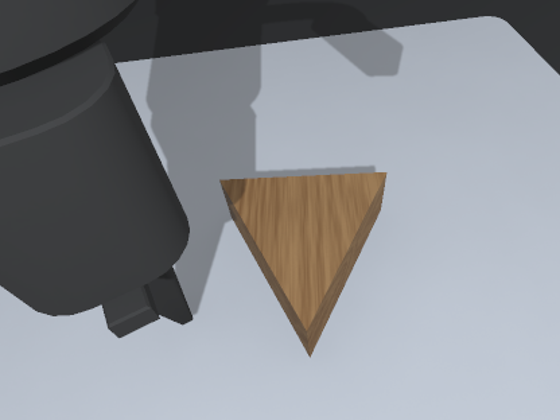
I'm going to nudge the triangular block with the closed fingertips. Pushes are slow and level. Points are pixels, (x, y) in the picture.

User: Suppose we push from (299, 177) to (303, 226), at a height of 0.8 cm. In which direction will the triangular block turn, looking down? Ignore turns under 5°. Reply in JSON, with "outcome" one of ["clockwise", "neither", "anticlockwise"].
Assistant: {"outcome": "neither"}
